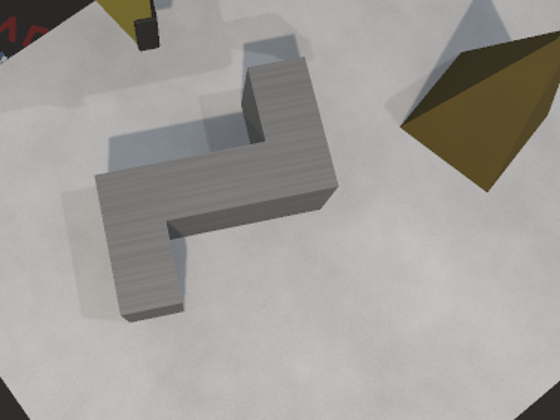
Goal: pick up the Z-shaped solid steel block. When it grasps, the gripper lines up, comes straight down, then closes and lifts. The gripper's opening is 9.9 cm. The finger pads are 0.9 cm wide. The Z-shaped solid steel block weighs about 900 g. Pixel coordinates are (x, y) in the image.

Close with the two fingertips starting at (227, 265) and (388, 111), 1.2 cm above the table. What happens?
It slips out as the fingers close.
